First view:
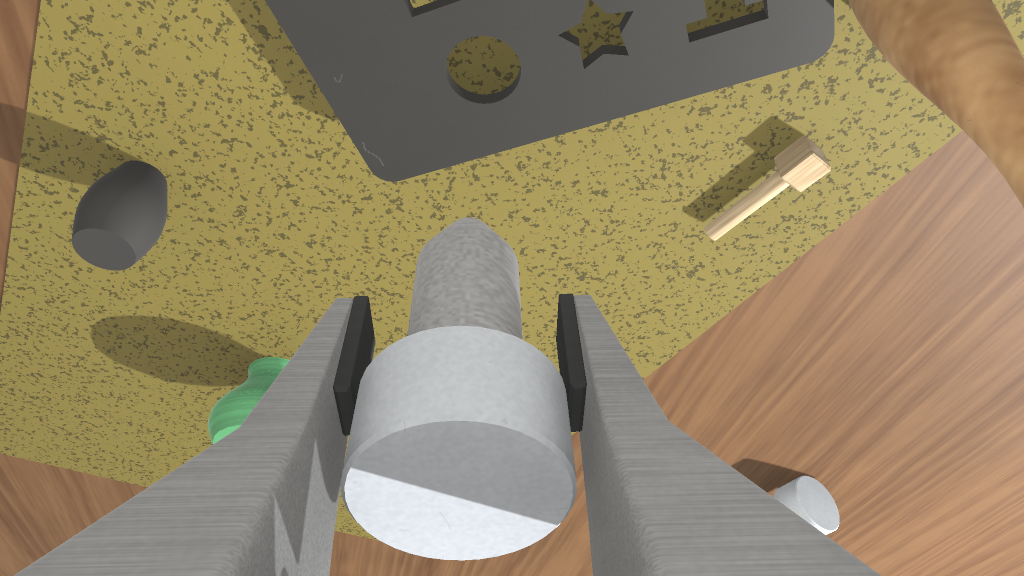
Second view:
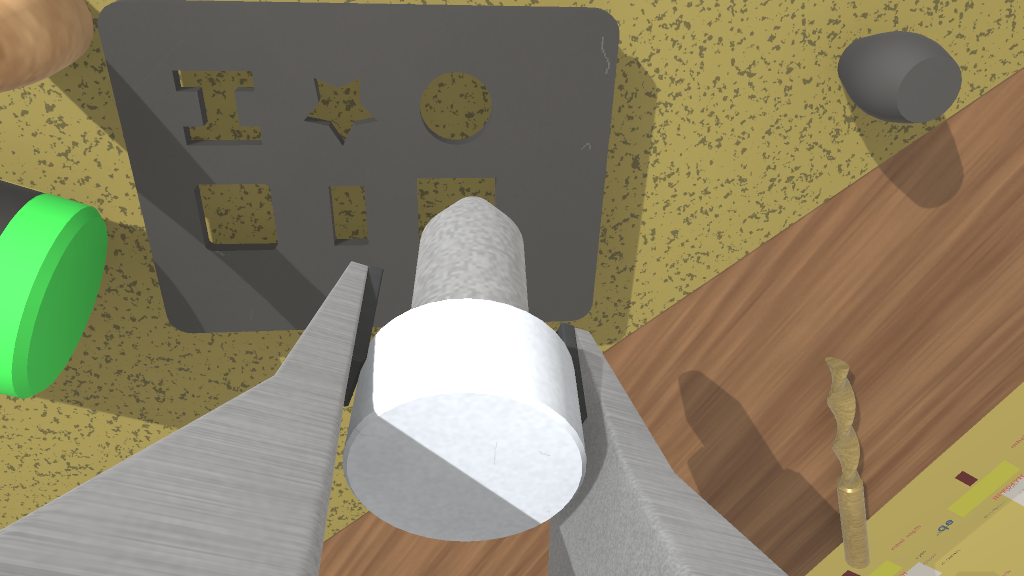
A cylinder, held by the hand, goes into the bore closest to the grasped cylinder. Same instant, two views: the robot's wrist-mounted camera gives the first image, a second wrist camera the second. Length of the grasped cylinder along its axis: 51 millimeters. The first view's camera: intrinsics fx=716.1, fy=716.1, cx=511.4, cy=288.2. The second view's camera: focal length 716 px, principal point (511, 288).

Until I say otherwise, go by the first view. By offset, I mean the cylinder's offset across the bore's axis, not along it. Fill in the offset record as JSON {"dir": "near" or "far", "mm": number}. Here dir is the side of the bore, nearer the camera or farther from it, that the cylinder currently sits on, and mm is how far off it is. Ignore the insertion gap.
{"dir": "near", "mm": 2.0}
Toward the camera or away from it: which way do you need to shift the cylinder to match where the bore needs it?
Away
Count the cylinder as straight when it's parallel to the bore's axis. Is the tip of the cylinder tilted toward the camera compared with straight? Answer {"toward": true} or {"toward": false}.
{"toward": false}
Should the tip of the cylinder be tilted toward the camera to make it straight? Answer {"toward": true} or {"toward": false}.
{"toward": true}
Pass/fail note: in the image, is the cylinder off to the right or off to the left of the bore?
Off to the left
